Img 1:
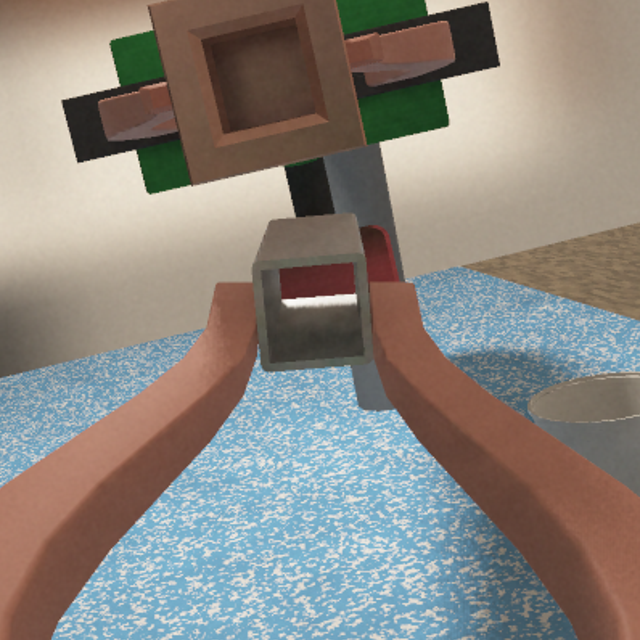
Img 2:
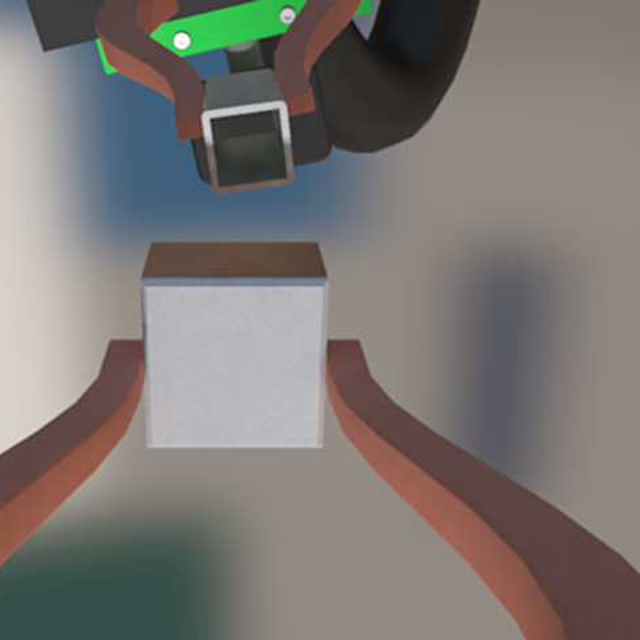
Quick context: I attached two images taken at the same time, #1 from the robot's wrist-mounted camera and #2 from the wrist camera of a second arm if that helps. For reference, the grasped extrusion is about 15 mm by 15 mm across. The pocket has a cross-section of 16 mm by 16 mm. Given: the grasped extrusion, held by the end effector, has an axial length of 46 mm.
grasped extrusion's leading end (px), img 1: (315, 260)
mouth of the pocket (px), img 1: (258, 76)
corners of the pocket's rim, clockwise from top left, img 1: (199, 38), (294, 16), (316, 113), (222, 135)
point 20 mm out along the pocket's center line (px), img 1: (252, 73)
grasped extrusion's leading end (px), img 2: (248, 148)
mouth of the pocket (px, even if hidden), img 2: (234, 319)
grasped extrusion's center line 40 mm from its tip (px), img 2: (244, 111)
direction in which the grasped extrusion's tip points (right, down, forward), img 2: [0.02, 0.39, -0.92]
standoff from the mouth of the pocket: 2.1 mm
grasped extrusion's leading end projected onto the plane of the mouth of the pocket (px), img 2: (249, 150)
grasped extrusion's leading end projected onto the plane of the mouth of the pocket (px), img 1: (315, 258)
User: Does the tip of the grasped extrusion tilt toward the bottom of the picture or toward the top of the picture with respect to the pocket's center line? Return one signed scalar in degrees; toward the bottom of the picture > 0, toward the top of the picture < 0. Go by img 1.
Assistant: -1.3
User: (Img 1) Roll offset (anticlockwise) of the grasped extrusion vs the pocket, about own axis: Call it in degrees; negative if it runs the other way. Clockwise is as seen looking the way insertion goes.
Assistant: -7.7
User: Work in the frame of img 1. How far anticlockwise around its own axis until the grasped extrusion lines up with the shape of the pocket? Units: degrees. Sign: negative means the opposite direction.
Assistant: 7.7
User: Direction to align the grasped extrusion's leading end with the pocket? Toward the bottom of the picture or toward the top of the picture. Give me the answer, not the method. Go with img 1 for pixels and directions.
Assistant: up
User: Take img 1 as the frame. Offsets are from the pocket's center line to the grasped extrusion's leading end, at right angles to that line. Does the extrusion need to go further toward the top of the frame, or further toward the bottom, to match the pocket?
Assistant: Further toward the top
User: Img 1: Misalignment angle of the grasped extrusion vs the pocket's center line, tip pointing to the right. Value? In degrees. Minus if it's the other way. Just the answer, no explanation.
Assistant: 0.4
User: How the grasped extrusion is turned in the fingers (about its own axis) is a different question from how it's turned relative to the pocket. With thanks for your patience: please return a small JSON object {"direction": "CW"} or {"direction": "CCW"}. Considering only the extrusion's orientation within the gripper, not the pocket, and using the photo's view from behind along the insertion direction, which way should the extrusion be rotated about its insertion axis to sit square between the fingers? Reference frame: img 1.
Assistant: {"direction": "CW"}
